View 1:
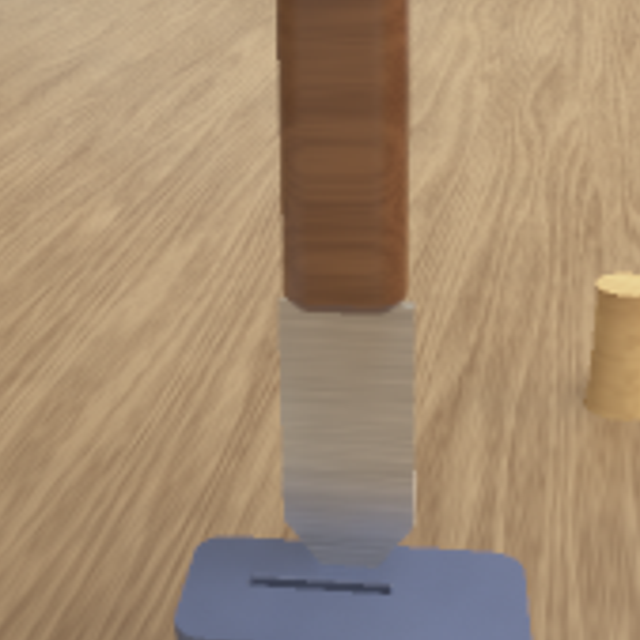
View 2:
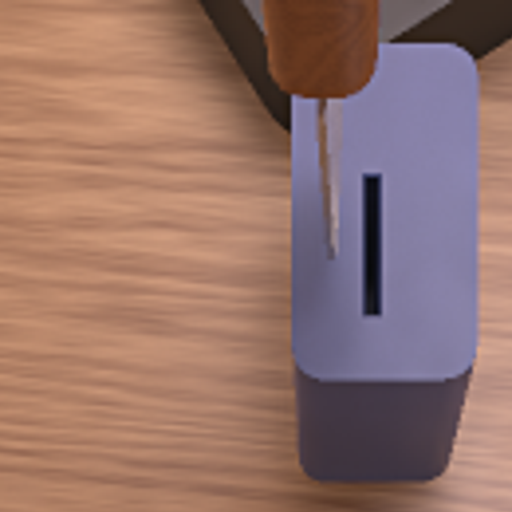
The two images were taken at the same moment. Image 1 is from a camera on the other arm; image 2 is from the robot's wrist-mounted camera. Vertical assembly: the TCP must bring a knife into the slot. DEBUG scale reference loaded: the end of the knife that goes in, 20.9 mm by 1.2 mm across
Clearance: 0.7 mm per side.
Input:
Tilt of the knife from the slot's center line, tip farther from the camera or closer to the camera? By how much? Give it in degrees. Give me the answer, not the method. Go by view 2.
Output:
1° farther
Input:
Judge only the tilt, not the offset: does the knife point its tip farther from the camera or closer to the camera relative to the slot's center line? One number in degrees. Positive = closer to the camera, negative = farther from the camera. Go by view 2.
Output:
-1
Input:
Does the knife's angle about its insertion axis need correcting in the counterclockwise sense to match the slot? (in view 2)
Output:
Yes.
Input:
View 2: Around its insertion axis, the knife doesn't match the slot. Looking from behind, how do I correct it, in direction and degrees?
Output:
Counter-clockwise by 3°
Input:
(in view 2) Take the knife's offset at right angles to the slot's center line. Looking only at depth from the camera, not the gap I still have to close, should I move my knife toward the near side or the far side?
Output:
Toward the near side.
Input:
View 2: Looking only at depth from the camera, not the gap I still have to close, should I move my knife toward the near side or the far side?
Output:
Toward the near side.
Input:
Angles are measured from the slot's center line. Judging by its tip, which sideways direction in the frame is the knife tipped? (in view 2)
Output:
Right
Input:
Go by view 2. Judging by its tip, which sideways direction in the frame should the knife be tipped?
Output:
Left
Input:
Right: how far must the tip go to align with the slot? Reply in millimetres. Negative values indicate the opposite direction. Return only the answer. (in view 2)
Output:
6.0
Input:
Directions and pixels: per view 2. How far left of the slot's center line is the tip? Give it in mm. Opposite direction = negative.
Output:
6.0
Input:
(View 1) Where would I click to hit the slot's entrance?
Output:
[320, 584]
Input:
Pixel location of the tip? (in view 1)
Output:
[348, 565]
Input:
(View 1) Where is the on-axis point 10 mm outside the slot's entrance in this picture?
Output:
[320, 530]
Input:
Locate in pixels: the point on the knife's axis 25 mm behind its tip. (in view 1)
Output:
[347, 426]
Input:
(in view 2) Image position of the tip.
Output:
[336, 218]
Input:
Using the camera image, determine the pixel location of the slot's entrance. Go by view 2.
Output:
[372, 245]
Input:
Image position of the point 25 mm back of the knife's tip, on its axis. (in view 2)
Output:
[331, 128]
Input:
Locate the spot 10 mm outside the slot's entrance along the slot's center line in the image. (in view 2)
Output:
[374, 211]
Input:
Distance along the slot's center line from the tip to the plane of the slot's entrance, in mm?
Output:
0.2 mm
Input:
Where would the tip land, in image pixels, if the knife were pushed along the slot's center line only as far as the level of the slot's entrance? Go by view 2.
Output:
[336, 219]
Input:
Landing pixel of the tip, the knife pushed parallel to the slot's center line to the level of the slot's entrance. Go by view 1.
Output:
[348, 566]
